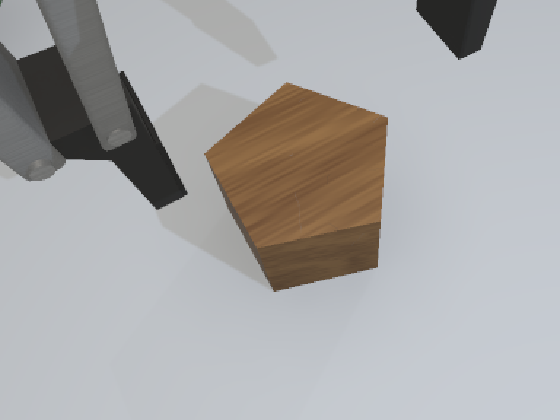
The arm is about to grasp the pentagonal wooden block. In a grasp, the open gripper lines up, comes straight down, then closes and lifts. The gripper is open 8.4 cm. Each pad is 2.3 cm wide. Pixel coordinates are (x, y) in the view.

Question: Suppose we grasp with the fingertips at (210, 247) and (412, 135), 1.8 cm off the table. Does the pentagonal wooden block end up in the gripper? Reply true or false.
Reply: true
